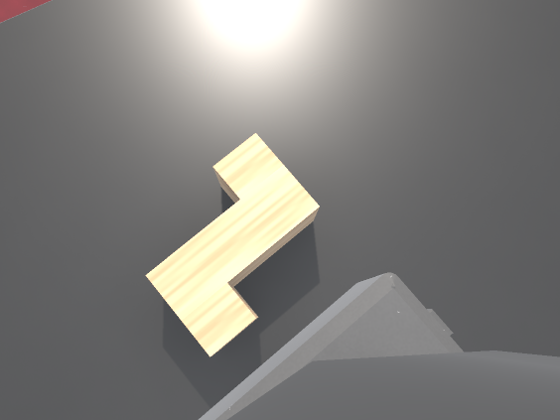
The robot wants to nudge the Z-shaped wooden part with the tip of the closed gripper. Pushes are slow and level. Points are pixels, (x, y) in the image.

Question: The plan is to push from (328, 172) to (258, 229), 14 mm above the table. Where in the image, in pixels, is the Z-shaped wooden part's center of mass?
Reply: (236, 245)

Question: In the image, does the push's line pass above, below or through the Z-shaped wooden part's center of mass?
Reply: Through it

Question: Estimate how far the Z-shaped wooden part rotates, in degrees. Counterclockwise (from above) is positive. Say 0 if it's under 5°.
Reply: 0
